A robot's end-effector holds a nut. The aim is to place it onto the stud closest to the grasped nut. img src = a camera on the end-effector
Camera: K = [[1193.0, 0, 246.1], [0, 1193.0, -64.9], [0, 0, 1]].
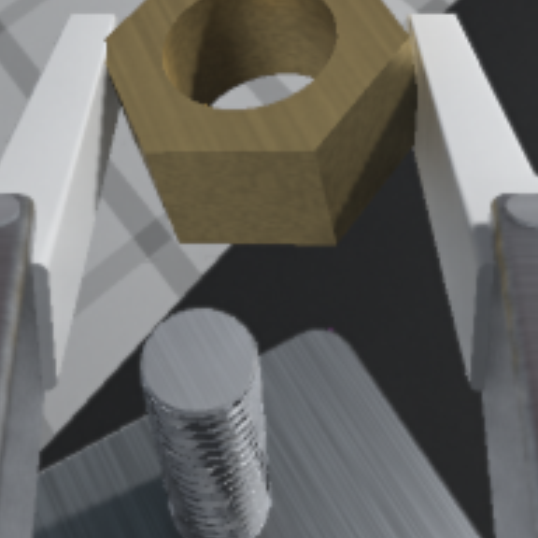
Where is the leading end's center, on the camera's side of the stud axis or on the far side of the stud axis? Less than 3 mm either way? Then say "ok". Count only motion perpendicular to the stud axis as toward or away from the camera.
Camera's side
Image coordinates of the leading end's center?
[274, 135]
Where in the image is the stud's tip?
[198, 358]
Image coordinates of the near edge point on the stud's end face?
[202, 410]
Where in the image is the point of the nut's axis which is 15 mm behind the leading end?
[252, 53]
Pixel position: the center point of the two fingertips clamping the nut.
[261, 62]
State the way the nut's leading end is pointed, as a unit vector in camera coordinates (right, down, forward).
[0.19, 0.75, 0.64]
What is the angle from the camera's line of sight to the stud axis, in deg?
30 degrees
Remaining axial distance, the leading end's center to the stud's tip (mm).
63.9 mm
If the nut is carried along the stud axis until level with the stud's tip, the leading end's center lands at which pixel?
[290, 395]
